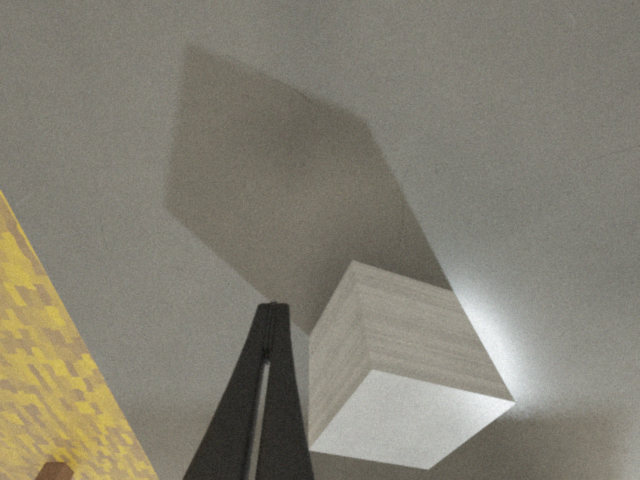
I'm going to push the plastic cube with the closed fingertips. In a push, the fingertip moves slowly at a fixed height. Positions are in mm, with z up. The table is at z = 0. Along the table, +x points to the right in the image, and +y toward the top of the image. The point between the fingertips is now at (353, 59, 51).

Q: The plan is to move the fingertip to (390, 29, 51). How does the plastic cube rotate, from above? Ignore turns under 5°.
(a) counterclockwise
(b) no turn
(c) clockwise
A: c
